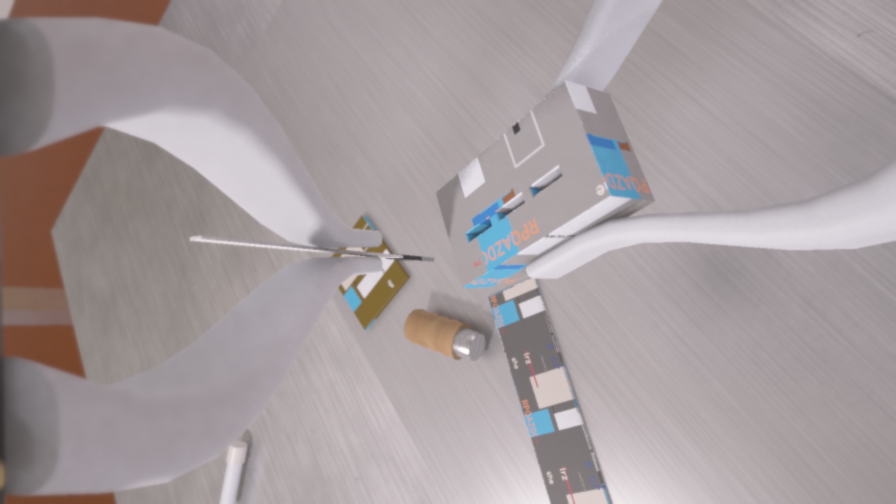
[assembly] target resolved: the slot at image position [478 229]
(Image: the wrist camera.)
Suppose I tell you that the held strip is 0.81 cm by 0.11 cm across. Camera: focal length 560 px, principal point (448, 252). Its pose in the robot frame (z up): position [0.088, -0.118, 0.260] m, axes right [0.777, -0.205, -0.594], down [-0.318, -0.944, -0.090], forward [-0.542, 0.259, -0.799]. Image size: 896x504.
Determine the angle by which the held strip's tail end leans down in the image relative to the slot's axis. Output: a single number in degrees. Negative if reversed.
-5
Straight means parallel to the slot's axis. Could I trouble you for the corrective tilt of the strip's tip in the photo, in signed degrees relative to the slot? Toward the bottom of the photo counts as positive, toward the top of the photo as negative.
-5°
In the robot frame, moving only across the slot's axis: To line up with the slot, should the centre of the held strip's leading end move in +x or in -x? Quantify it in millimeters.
+x, 18 mm
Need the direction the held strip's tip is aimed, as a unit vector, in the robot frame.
[0.23, -0.07, -0.97]
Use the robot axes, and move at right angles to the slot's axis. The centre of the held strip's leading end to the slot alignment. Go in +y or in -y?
+y
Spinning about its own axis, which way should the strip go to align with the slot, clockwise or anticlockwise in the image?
It should go anticlockwise.
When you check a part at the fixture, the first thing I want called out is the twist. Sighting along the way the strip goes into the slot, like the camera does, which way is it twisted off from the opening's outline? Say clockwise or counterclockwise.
clockwise
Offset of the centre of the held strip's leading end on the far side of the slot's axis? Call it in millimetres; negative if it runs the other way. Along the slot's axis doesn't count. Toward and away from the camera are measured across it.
+17
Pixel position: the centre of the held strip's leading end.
(425, 259)
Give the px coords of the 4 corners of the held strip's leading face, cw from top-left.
(416, 257), (434, 257), (434, 261), (416, 261)
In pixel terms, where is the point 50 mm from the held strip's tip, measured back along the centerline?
(238, 242)
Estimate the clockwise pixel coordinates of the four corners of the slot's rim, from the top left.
(466, 233), (488, 217), (491, 225), (468, 241)
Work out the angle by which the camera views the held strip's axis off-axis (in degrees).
53 degrees
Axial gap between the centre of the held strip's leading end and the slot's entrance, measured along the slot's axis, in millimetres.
4 mm
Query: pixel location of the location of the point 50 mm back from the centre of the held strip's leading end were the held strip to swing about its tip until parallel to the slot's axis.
(237, 260)
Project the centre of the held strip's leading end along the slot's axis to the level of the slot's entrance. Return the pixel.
(436, 259)
